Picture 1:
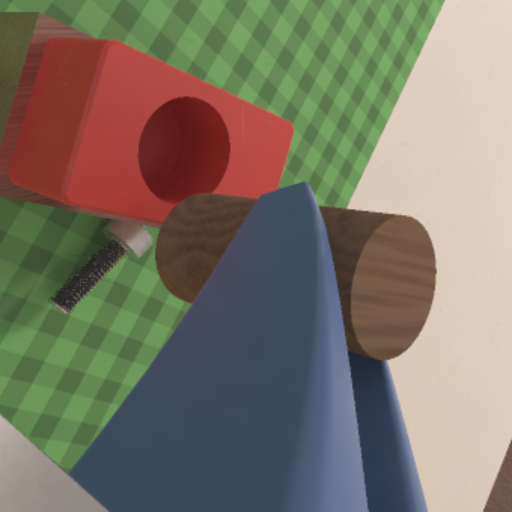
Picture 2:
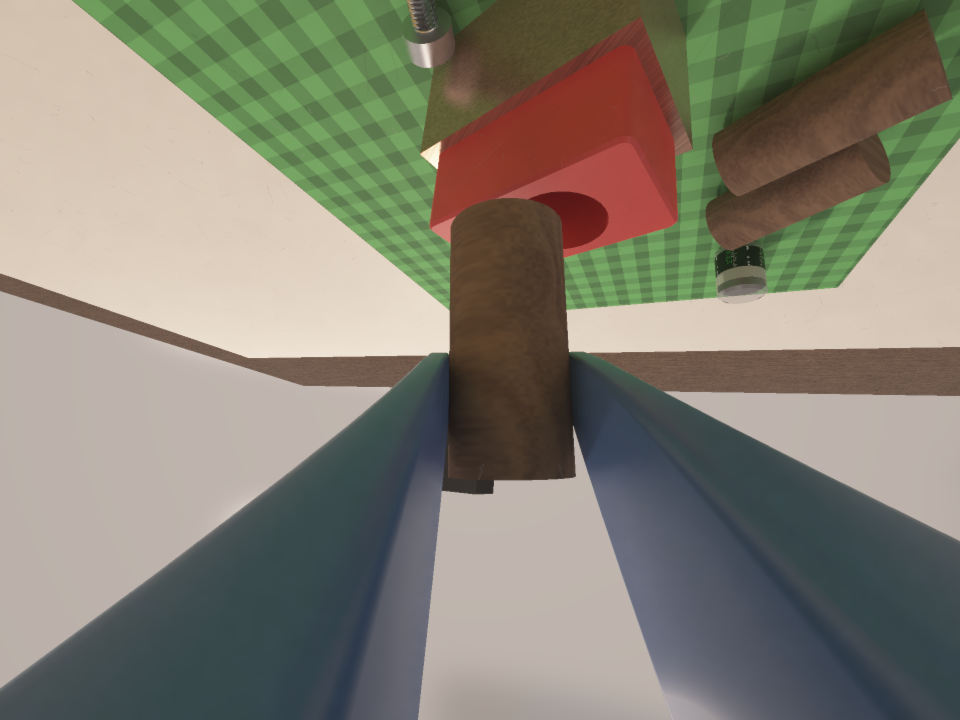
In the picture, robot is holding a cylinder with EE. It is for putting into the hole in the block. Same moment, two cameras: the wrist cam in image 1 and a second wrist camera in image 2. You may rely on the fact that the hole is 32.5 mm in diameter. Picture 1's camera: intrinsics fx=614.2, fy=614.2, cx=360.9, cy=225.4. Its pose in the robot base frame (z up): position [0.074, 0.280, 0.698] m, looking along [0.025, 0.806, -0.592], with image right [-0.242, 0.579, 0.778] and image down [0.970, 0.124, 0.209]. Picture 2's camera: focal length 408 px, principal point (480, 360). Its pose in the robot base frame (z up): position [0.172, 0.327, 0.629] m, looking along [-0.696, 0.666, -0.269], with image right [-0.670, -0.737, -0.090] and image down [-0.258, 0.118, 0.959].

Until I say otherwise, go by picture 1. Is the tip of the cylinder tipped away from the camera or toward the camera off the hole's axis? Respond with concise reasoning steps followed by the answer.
If it were straight, the cylinder would be seen about 41° from end-on
It's seen about 38° from end-on
Its rear end leans 41 - 38 = 3° toward the camera, so its tip points away from the camera
So: away

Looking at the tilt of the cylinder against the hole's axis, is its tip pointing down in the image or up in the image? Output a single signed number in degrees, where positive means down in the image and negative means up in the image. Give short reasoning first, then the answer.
Tip at (204, 248)
50 mm back along its center line: (336, 275)
If it were straight, that would be at (337, 297)
The difference has a component of 21.4 px up in the image
At about 4.28 px/mm, that's 21.4 / 4.28 = 5.0 mm
Its rear end leans asin(5.0 / 50) = 6° that way, so its tip points down in the image
So: 6
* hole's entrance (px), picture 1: (187, 152)
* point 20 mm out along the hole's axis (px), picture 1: (231, 162)
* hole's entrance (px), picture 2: (558, 223)
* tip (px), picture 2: (505, 231)
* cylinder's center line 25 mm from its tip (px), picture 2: (507, 314)
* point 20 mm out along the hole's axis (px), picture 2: (556, 277)
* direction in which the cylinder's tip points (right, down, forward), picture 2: [-0.01, -0.98, 0.22]
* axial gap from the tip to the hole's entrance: 16.6 mm
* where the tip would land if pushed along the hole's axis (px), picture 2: (509, 182)
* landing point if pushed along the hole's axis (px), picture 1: (169, 235)
